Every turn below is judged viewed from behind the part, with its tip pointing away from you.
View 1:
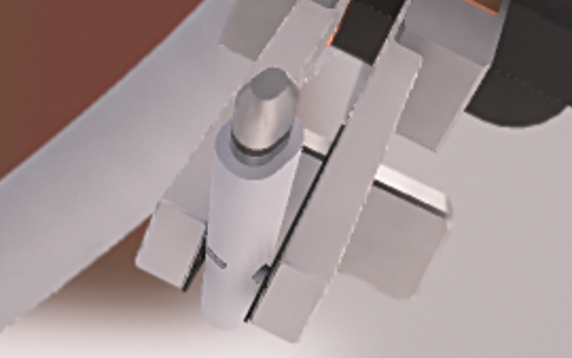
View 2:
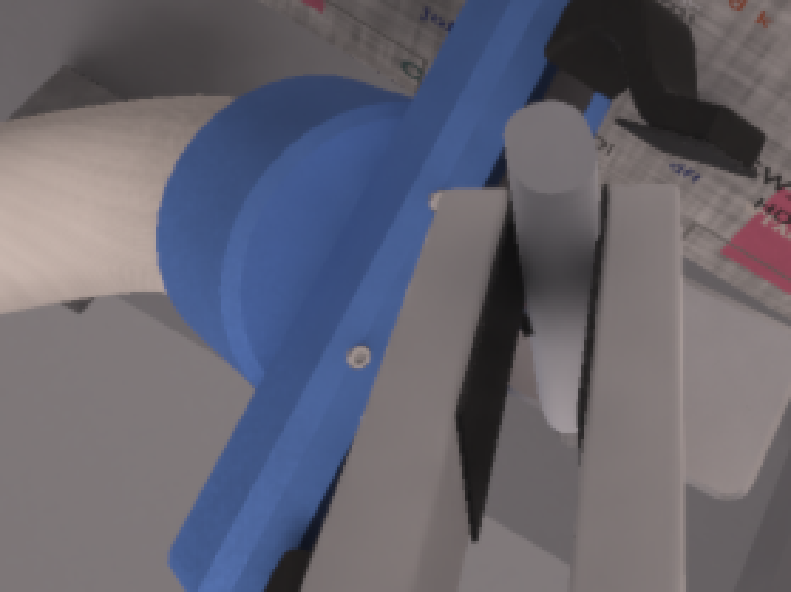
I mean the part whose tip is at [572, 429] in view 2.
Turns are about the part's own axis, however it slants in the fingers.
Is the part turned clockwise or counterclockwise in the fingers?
counterclockwise
